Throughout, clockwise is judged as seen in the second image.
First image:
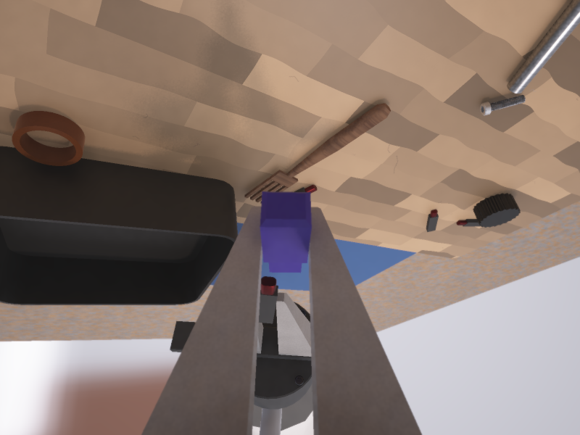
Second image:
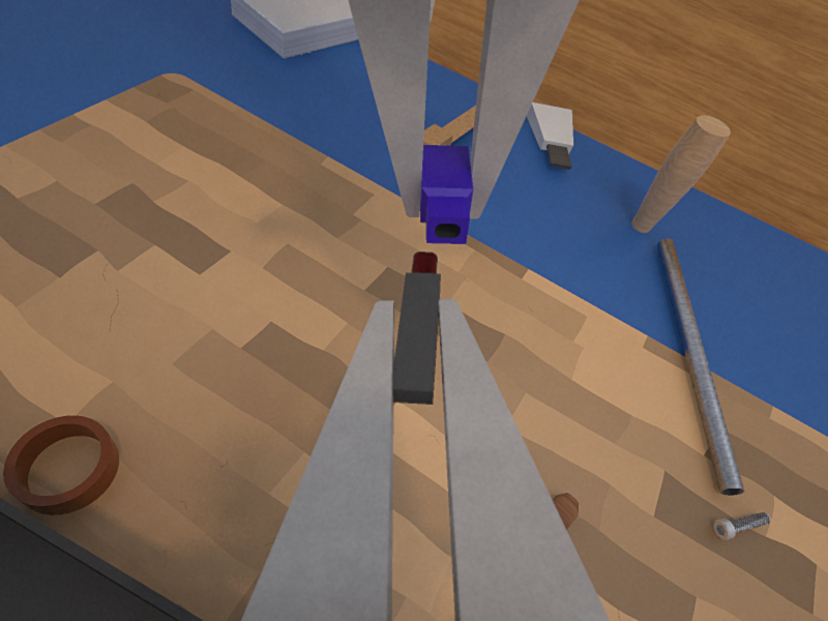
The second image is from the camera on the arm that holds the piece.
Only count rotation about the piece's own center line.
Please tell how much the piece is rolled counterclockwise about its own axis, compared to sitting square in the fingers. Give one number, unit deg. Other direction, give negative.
0
